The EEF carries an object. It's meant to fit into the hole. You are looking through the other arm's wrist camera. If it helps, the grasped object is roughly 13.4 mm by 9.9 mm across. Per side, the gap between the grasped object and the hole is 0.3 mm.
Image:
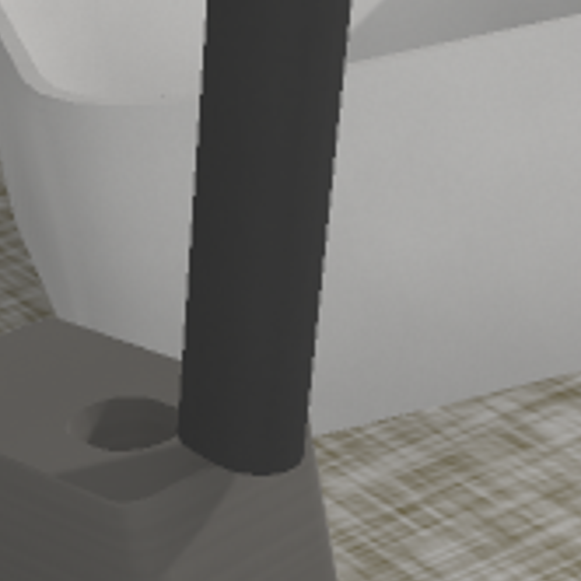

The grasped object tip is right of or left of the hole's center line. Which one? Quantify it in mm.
right, 10.6 mm
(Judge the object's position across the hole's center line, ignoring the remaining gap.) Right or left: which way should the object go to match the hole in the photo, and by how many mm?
Left, 10.6 mm
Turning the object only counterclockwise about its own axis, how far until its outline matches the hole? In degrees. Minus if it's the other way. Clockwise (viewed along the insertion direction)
-3
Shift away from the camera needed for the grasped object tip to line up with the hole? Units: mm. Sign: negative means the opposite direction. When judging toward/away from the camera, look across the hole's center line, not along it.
+13.3
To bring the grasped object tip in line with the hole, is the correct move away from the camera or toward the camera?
away
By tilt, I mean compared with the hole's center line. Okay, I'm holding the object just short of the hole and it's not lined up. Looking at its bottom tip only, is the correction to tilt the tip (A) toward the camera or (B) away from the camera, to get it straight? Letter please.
A
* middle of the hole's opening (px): [126, 423]
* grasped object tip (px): [240, 443]
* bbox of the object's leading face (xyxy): [177, 413, 303, 475]
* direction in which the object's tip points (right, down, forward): [-0.14, 0.81, 0.57]
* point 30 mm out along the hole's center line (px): [63, 139]
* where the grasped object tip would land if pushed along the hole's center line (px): [243, 459]
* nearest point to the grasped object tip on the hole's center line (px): [123, 408]
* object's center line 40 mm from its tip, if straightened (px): [161, 36]
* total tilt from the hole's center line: 14°
